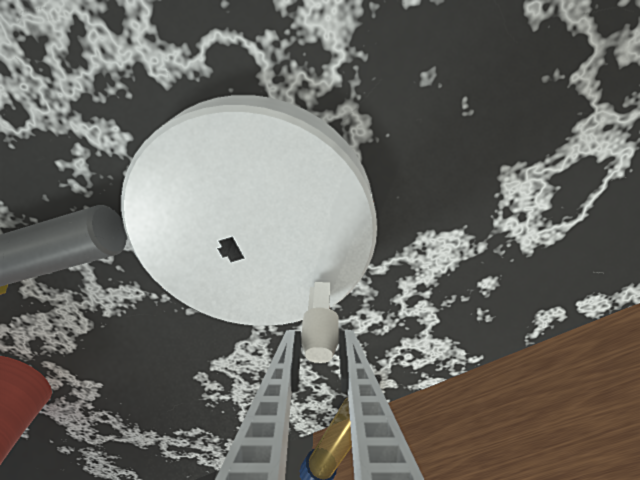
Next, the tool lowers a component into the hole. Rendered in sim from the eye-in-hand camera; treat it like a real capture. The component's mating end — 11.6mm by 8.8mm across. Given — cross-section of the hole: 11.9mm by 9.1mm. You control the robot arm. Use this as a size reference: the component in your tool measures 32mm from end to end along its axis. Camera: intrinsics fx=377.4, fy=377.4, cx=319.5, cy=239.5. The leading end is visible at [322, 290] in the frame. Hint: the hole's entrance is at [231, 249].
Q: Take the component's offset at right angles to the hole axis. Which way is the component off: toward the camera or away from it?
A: Away from the camera, 11.3 mm.

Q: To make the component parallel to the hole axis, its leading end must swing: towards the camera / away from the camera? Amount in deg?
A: Away, 8.6 degrees

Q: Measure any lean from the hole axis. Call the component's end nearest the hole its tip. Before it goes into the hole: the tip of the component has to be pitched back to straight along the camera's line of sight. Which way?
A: Away from the lens

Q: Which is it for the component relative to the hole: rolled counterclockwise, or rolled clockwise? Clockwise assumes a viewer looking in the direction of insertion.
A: Clockwise

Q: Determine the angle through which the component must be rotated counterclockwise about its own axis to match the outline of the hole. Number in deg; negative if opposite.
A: 19.2

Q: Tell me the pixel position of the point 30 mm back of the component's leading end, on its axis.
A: [319, 349]

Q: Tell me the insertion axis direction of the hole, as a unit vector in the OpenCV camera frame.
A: [0.02, -0.54, 0.84]

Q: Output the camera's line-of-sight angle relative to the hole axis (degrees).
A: 36.7 degrees

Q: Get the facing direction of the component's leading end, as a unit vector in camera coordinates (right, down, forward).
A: [0.05, -0.66, 0.75]

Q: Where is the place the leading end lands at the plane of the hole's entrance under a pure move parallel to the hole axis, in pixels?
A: [322, 287]

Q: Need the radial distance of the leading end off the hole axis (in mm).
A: 43.3 mm

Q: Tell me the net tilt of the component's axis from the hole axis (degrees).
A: 8.6 degrees
